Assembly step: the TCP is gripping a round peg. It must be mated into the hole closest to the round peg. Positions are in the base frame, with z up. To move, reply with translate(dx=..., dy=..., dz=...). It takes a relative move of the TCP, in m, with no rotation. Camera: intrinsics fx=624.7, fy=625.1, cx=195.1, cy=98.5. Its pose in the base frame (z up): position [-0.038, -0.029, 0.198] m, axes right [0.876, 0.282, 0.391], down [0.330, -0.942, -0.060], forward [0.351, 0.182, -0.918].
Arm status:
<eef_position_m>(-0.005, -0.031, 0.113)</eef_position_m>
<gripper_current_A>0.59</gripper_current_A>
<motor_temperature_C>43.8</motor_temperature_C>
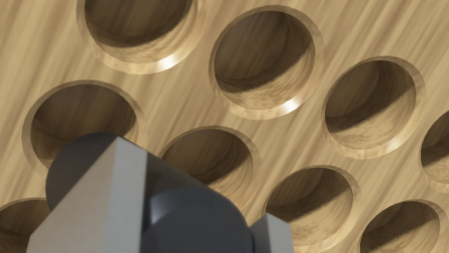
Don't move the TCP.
translate(dx=0.000, dy=0.000, dz=0.000)
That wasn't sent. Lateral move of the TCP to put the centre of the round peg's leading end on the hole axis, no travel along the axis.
translate(dx=-0.002, dy=0.002, dz=0.001)
